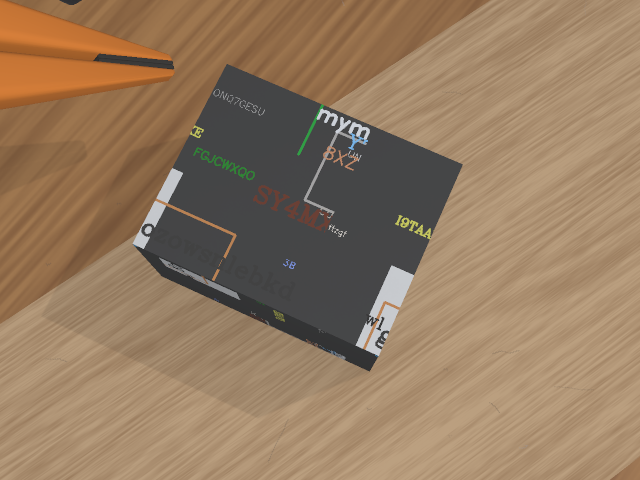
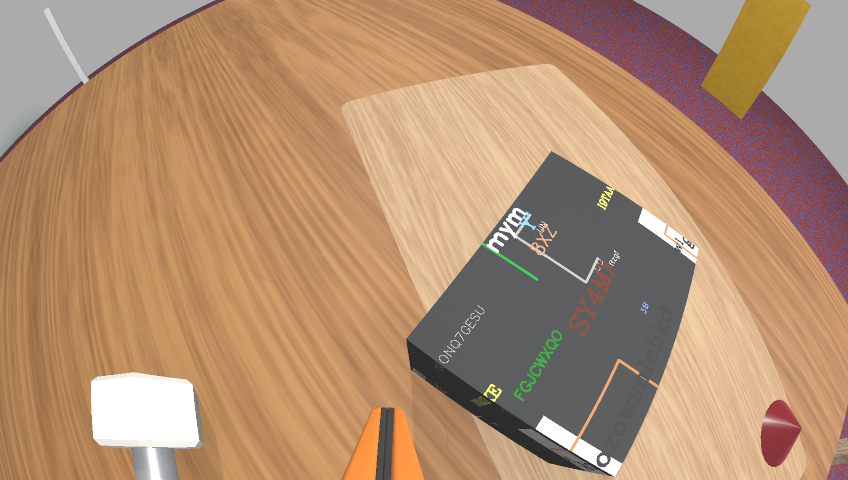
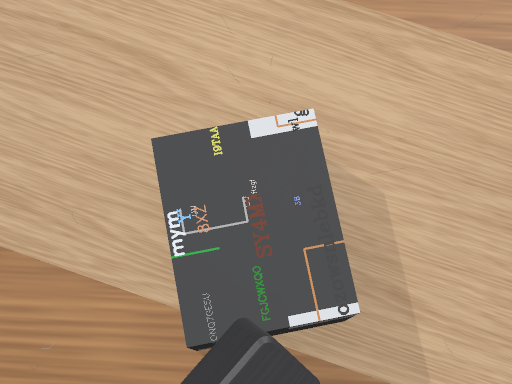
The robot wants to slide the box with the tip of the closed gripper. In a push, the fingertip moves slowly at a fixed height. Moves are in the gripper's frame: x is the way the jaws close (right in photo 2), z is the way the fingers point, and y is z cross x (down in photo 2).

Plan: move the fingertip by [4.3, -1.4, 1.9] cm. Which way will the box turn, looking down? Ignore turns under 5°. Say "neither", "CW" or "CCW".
neither
